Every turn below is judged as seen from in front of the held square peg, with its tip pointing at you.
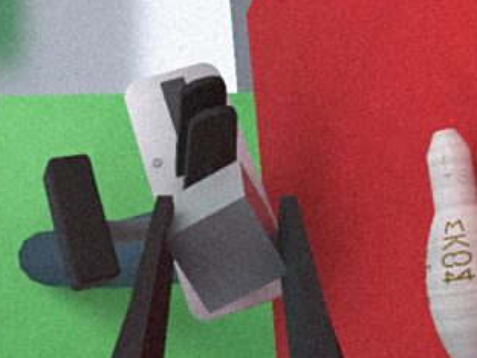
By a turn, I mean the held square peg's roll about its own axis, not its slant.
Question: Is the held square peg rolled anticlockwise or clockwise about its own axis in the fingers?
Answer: clockwise
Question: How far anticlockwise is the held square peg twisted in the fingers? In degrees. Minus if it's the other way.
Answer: -30
